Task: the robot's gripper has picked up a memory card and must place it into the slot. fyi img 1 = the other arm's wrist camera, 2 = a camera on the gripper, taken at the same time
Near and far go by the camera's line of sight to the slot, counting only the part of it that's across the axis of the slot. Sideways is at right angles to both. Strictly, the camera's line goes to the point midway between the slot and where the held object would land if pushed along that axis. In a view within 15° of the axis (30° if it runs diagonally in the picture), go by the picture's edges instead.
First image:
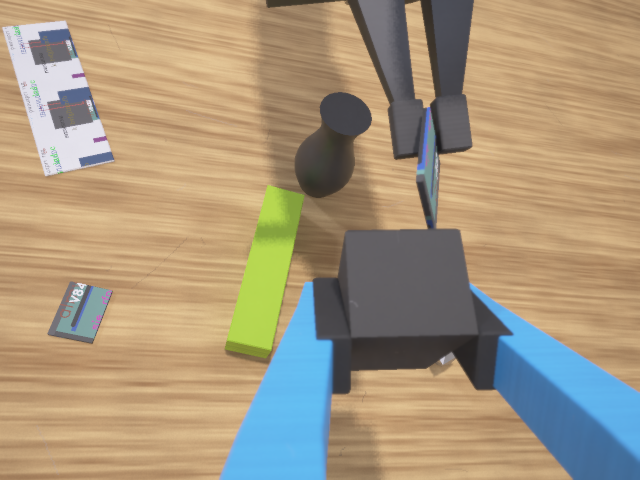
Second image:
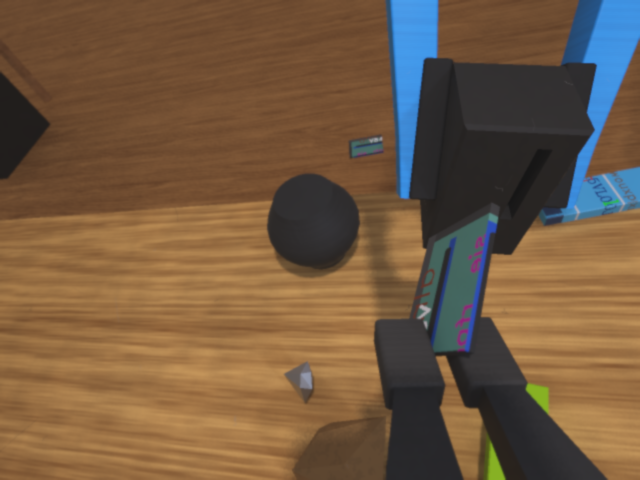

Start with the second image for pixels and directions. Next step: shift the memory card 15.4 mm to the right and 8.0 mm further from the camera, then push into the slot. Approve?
Not yet. Swing the memory card's tail end 16° to the right and 4° nearer to the camera, pivoting on its leading end. Turn it 22° anticlockwise, as seen from its tail end. Then make that move, and push it straight in.
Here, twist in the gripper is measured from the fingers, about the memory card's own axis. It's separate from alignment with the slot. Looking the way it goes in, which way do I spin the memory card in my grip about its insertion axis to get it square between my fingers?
Counterclockwise
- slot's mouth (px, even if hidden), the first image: x=370, y=256
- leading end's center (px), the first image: x=426, y=210
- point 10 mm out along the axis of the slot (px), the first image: x=367, y=224
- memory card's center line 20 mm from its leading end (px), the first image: x=430, y=162
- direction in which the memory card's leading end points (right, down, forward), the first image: [-0.20, 0.80, -0.57]
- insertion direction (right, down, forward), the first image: [0.03, 0.91, -0.41]
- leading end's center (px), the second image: x=460, y=223
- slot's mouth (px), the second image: x=523, y=187
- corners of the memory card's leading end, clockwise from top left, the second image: x=429, y=237, x=491, y=201, x=500, y=206, x=435, y=240
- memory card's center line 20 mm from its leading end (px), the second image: x=443, y=301
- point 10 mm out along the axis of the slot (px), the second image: x=531, y=218
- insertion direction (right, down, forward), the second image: [0.10, -0.81, 0.58]
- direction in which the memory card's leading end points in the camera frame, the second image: [0.32, -0.86, 0.39]
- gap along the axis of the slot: 13.9 mm
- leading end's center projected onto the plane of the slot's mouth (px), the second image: x=454, y=181
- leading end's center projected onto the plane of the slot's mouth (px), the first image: x=432, y=254
